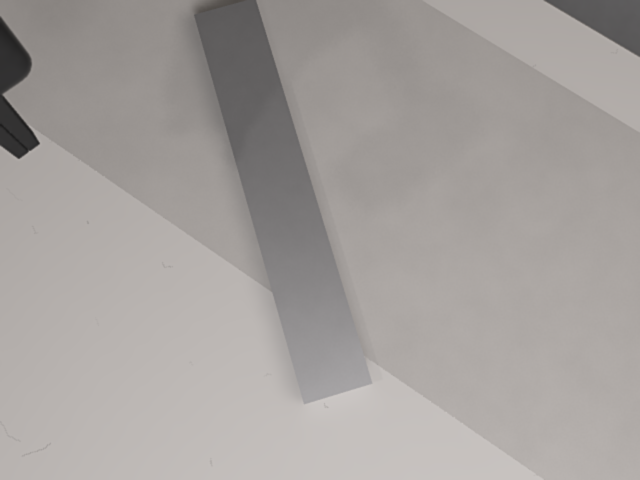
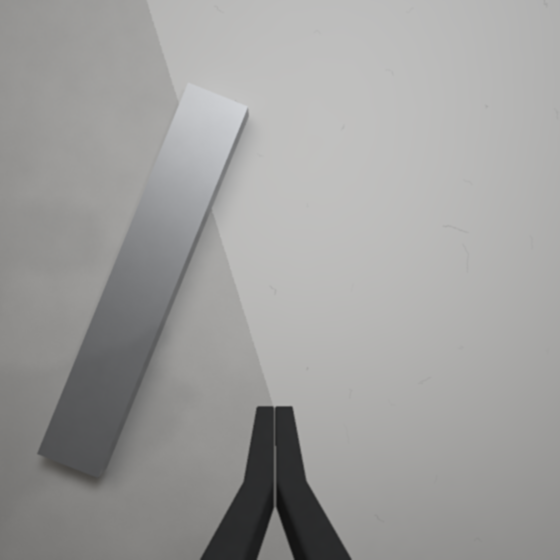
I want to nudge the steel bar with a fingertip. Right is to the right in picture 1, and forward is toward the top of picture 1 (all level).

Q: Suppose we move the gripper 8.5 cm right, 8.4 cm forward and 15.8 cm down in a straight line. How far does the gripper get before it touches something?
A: About 15.8 cm
